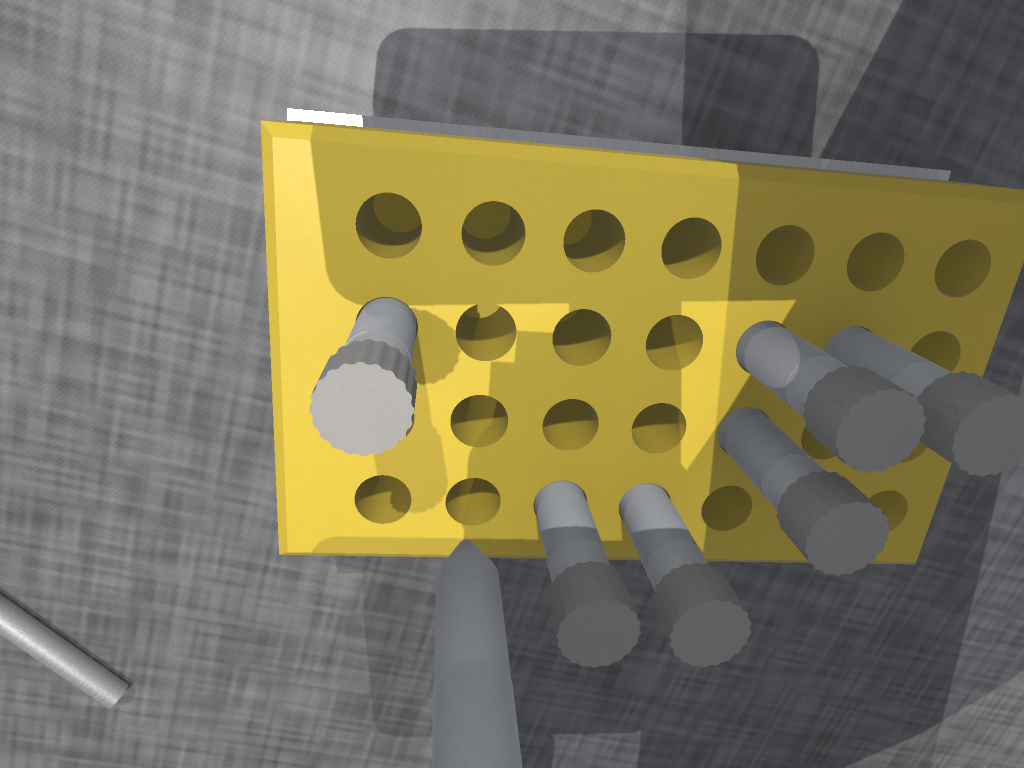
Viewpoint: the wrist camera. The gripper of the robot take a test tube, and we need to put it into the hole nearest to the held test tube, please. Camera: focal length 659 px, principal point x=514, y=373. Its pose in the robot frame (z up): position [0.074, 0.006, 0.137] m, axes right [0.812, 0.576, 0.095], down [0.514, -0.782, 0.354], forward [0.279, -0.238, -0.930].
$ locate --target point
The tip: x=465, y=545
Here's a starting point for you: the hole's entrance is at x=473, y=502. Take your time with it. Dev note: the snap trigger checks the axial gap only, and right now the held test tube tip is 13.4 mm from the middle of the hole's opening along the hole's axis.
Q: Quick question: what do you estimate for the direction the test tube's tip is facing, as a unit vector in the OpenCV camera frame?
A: [-0.10, -0.35, 0.93]
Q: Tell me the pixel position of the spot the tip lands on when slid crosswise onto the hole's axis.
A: x=476, y=547
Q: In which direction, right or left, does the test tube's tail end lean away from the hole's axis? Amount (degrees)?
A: Right, 0.2°
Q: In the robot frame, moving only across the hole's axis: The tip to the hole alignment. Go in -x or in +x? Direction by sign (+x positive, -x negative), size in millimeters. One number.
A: 2
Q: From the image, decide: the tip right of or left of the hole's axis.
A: Left
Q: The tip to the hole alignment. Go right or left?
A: Right
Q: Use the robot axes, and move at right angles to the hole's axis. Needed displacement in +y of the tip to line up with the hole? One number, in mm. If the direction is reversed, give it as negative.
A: 1
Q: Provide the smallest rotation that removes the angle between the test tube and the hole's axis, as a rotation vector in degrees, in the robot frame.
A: [0, 0, 0]
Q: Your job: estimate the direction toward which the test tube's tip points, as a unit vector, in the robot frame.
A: [0.00, 0.00, -1.00]
